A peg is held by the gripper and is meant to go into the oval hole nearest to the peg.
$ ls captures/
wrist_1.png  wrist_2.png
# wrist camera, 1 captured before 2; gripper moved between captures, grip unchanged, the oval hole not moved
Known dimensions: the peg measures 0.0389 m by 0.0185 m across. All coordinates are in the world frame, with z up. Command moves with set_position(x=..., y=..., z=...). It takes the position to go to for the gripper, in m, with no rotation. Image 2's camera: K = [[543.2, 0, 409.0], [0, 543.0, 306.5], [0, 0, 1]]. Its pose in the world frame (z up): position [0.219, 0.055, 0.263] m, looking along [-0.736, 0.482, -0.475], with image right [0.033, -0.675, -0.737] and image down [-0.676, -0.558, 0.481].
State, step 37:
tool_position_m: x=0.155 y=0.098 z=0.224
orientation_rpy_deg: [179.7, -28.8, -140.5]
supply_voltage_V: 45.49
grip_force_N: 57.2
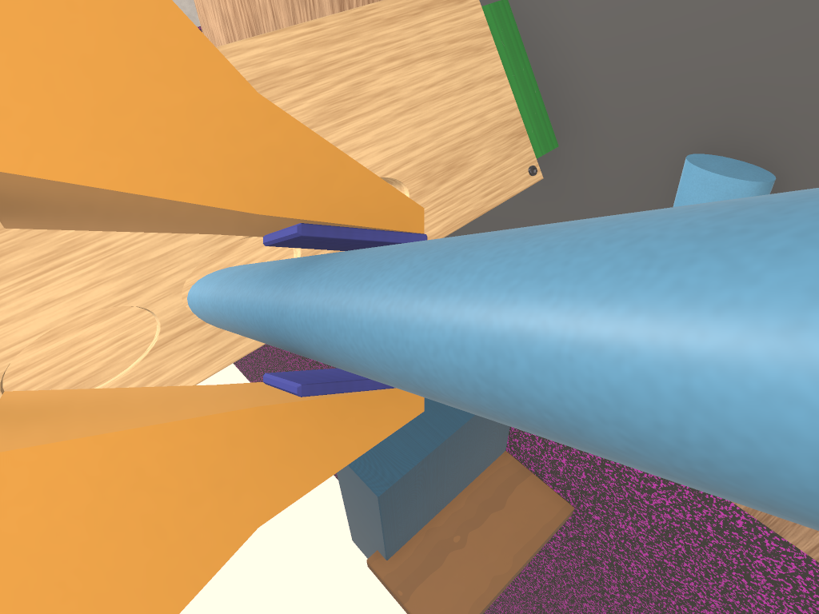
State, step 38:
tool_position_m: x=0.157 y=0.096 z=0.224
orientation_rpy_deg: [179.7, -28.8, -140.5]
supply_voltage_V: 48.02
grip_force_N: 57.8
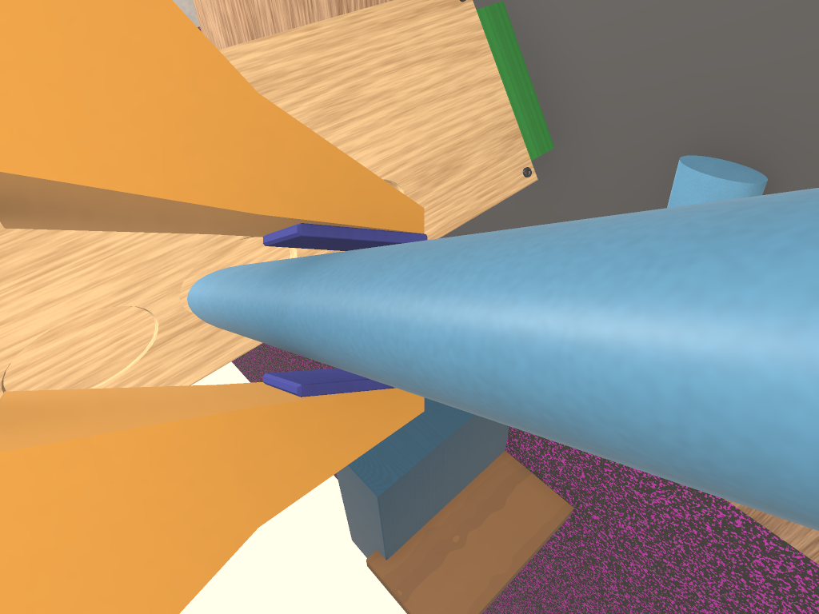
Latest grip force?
57.8 N

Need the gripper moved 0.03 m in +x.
set_position(x=0.187, y=0.096, z=0.224)

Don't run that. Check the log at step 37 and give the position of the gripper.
x=0.155 y=0.098 z=0.224
